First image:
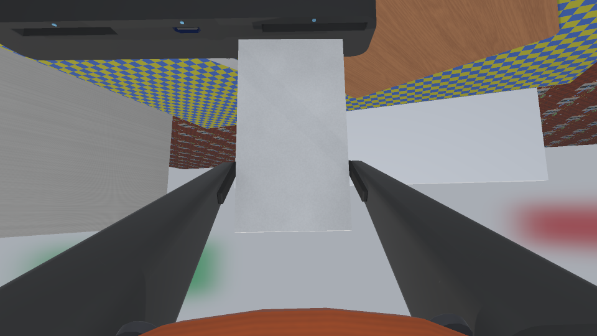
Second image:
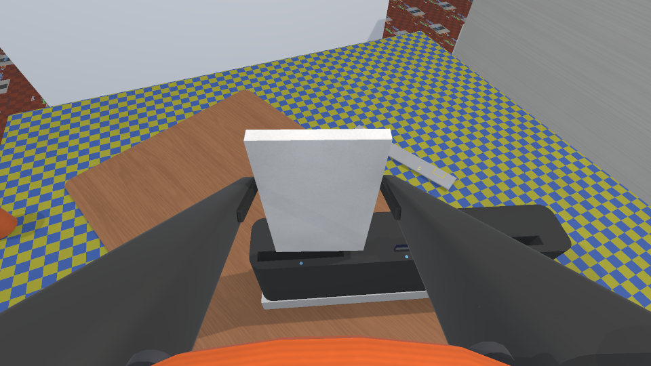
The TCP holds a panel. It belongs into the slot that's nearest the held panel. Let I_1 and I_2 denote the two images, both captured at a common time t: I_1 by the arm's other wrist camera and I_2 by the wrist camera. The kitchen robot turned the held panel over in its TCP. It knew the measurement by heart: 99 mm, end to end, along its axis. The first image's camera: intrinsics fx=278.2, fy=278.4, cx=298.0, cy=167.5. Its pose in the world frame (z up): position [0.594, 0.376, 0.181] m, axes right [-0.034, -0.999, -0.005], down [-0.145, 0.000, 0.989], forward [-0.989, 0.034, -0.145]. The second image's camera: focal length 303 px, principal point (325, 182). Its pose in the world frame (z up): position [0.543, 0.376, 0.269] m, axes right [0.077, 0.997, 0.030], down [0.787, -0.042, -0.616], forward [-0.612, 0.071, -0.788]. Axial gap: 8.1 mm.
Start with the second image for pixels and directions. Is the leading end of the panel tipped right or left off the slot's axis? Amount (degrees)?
Right, 1.3°
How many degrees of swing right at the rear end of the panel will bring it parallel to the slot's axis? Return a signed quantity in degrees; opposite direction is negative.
1.3
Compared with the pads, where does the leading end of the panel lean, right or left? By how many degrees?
0.0°
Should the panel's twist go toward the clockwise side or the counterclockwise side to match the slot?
counterclockwise
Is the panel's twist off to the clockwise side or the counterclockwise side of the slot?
clockwise
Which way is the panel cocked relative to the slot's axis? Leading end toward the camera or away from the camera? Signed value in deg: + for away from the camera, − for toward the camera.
1.4
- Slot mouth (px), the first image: (313, 27)
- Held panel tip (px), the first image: (290, 42)
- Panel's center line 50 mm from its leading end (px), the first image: (292, 132)
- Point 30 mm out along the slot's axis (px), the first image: (313, 80)
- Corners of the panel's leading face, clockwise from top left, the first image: (238, 39), (342, 38), (340, 45), (240, 45)
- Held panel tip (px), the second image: (319, 247)
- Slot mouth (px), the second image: (300, 253)
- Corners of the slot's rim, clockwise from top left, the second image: (257, 251), (342, 246), (343, 256), (257, 261)
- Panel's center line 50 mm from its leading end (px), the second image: (319, 204)
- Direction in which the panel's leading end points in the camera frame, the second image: [-0.01, 0.60, 0.80]
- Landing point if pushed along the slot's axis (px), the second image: (319, 252)
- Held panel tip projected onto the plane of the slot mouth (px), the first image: (291, 28)
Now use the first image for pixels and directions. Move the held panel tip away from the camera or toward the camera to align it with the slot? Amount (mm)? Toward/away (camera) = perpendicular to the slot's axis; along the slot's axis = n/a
0 mm
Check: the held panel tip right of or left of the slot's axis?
Left
